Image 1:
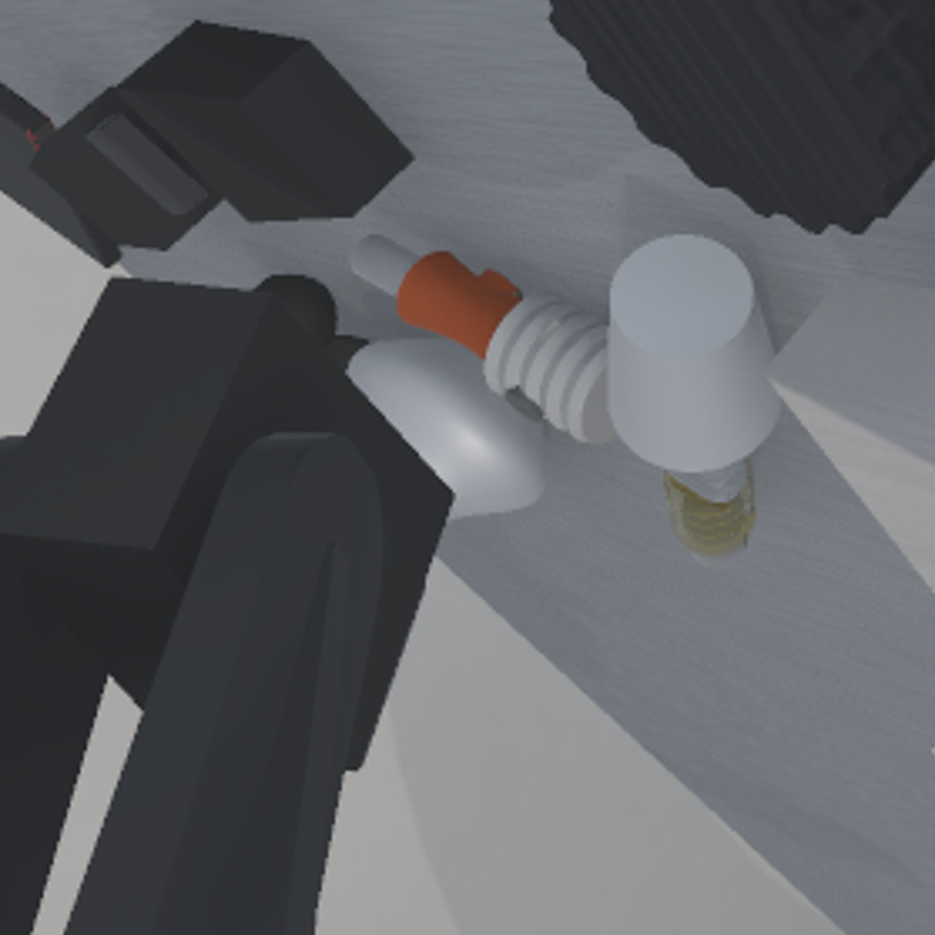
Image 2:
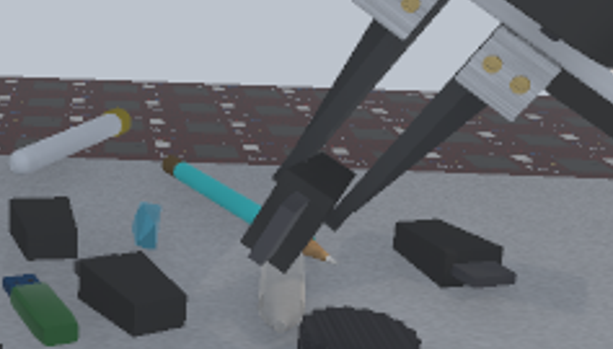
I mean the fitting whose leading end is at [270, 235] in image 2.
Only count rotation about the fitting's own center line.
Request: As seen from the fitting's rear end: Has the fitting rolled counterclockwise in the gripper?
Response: no
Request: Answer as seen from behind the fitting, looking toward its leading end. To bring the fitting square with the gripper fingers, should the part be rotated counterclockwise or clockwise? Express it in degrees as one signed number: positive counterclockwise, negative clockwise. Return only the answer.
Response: 7.0
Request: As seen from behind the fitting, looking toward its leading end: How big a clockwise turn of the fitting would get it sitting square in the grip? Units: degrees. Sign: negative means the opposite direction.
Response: -7.0
